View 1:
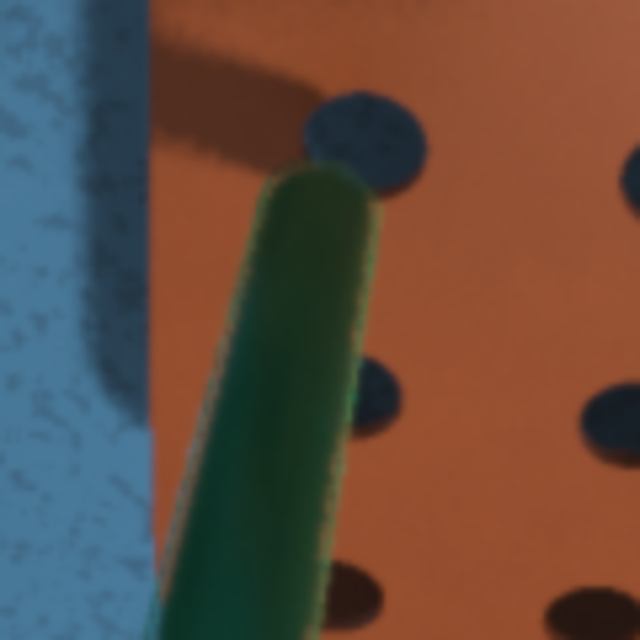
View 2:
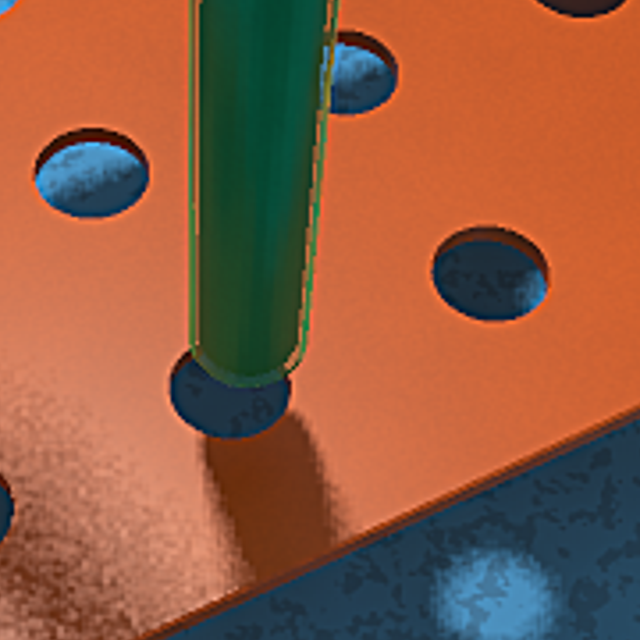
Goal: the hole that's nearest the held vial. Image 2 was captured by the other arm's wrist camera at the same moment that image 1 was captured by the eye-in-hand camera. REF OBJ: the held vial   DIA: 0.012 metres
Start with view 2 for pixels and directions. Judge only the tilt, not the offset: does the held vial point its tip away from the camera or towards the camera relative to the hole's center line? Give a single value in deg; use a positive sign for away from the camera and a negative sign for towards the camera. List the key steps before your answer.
Tip at [247, 343]
30 mm back along its center line: [257, 140]
If it were straight, that would be at [261, 139]
The difference has a component of 1.3 px towards the camera
At about 8.91 px/mm, that's 1.3 / 8.91 = 0.1 mm
Its rear end leans asin(0.1 / 30) = 0° that way
Final answer: 0
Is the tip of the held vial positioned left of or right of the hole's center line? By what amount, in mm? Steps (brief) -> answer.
Tip at [247, 343], hole at [229, 387]
Gap along the axis ≈ 11.8 mm
Pushed straight in, it lands at [243, 408]
Its miss has a component of 14.7 px right
Scale that way ≈ 9.35 px/mm
Offset = 14.7 / 9.35 = 1.6 mm
Final answer: 1.6 mm right
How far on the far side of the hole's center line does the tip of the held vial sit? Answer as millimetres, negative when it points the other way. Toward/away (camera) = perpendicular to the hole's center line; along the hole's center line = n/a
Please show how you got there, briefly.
View 2: tip at [247, 343], hole at [229, 387]
View 1: tip at [320, 206], hole at [364, 148]
Let g be the gap along the axis, d the offset away from view 2's camera, and s the offset to the right in view 2
s ≈ 1.6 mm
In view 2 it looks 4.5 mm out along the axis: 0.57 g + 0.82 d - 0.01 s = 4.5
In view 1 it looks -3.1 mm across the axis (right is positive): 0.9 d - 0.44 s = -3.1
Solving: g = 11.8 mm, d = -2.7 mm
Final answer: -2.7
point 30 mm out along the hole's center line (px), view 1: [331, 324]
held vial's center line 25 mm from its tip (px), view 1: [286, 364]
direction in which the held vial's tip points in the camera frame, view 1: [0.01, -0.45, 0.89]
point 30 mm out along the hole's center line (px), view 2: [240, 203]
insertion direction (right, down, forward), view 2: [-0.01, 0.44, 0.90]
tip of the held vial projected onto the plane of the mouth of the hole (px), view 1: [334, 144]
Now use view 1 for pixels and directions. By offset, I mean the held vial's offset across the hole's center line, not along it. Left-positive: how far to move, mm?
-3.1 mm
